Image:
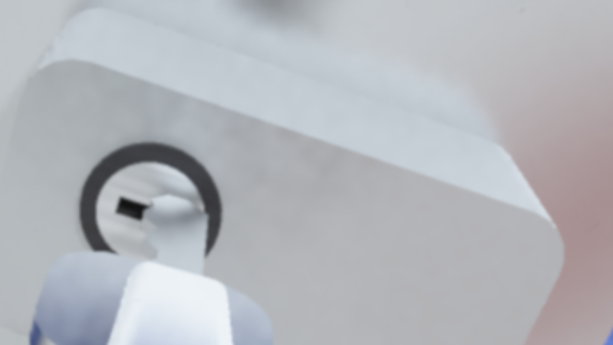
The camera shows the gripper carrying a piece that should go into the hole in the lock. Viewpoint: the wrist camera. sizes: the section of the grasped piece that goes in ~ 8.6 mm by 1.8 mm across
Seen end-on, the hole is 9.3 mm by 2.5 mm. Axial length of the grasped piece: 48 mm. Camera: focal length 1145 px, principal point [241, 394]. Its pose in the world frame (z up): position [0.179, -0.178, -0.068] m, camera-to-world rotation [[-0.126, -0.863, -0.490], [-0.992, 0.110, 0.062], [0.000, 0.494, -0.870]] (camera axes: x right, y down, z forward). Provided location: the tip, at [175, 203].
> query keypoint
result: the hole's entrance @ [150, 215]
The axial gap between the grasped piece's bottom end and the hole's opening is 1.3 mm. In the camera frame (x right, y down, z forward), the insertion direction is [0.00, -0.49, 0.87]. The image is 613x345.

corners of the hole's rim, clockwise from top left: [119, 195], [186, 217], [180, 233], [114, 212]
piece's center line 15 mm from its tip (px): [168, 250]
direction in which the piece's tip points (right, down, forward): [0.01, -0.52, 0.85]
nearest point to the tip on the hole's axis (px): [149, 218]
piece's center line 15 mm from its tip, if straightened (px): [169, 246]
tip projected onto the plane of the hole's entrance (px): [176, 200]
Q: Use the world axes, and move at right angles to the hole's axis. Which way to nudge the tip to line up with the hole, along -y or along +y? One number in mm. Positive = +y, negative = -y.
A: 4
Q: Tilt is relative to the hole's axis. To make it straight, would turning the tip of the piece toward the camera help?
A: No
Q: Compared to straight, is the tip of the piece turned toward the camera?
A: Yes
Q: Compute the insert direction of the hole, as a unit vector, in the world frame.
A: [0.00, 0.00, -1.00]
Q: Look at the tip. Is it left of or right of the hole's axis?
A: right
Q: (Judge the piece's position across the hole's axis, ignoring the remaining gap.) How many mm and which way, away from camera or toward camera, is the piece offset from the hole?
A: 3 mm toward the camera.
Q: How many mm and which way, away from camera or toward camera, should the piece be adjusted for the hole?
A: 3 mm away from the camera.
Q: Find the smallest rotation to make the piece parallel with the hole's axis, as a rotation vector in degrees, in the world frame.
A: [1, 2, 0]
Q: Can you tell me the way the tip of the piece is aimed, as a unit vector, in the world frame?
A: [0.03, -0.01, -1.00]
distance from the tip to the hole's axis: 4 mm
